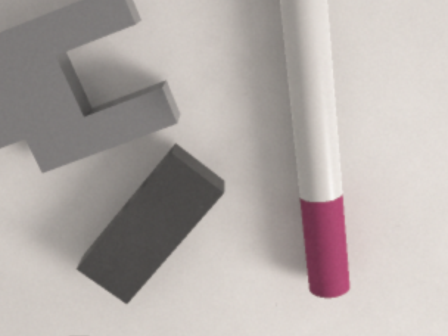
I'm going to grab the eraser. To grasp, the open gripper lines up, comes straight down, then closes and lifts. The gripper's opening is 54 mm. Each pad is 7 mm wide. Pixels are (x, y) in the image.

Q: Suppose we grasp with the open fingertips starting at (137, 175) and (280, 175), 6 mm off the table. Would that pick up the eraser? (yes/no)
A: no
